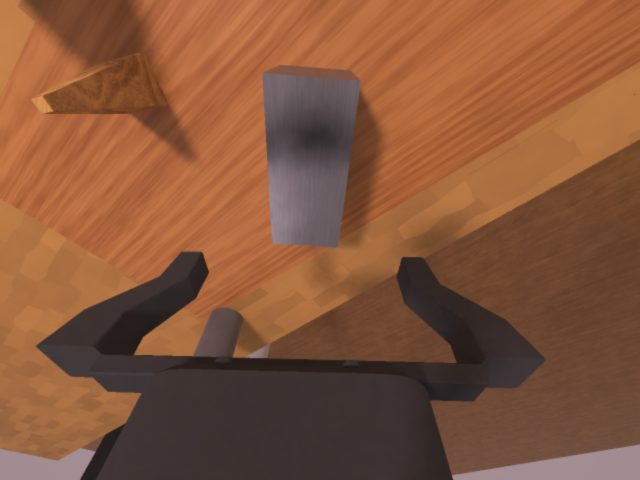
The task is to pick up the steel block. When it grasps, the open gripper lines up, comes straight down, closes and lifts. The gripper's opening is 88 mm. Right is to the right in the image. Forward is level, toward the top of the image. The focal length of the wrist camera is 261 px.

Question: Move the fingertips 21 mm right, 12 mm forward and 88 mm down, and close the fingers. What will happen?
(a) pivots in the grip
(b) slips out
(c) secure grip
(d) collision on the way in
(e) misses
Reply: d
